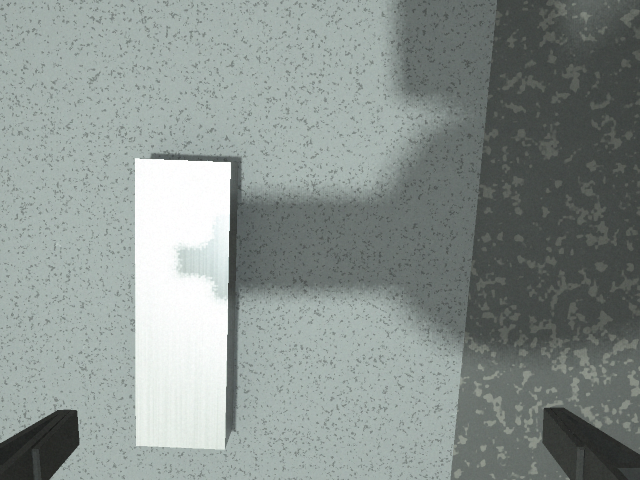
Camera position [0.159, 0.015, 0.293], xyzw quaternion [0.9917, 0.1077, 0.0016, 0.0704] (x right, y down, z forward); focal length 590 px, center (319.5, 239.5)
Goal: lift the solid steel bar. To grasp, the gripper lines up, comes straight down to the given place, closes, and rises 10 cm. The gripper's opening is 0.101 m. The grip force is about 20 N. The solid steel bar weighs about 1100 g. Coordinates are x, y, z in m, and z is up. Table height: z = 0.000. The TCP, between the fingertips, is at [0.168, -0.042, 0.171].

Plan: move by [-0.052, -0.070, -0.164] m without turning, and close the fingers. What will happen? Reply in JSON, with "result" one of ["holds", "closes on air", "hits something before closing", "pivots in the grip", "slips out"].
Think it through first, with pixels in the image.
Open fingertips: [90, 387] and [289, 386]
Their height above the table: 0.008 m
Way in: clear.
The fingers overlap it by 0.015 m from their tips.
Width at the pads: 0.043 m
Once gripped, the pads press on it head-on.
Weight: about 1100 g
Center of mass: [187, 303], 0.045 m horizontally from the middle of where it's gripped
That's more twist than the pads can resist.
Answer: {"result": "pivots in the grip"}
